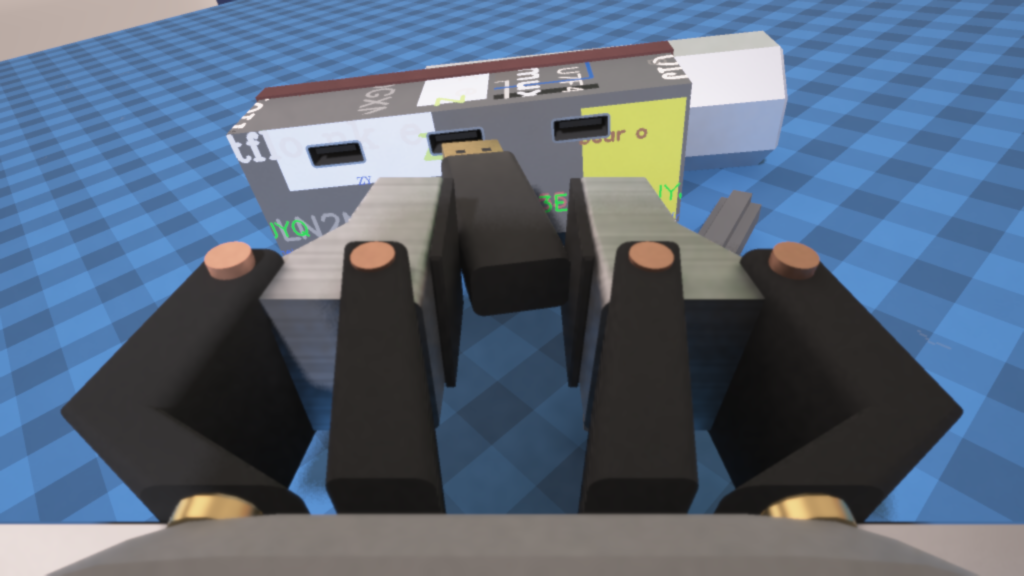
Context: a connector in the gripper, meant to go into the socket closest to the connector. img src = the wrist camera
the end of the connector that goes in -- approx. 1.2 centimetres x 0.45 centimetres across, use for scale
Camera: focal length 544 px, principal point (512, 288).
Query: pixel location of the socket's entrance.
(456, 141)
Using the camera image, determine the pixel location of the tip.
(470, 151)
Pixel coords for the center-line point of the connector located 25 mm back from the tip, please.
(489, 202)
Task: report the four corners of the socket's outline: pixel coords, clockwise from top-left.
(428, 134), (481, 128), (484, 148), (432, 153)
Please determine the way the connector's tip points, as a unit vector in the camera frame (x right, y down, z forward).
[-0.20, -0.56, 0.80]
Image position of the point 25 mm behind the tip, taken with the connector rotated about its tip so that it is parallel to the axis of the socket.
(461, 214)
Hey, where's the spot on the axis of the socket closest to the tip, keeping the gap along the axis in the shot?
(452, 164)
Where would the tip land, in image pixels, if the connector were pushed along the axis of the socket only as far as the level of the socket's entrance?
(473, 128)
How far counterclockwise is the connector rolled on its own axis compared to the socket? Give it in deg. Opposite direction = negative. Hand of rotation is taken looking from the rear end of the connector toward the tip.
-6.5
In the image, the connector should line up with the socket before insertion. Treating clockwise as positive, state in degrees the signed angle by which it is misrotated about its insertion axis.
+6.5°
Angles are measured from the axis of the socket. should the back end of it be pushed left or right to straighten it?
left
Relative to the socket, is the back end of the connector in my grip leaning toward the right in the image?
Yes
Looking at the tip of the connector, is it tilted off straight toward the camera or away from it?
Away
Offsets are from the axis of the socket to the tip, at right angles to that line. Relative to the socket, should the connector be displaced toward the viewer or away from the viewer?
Away from the viewer
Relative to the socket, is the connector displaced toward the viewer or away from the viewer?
Toward the viewer
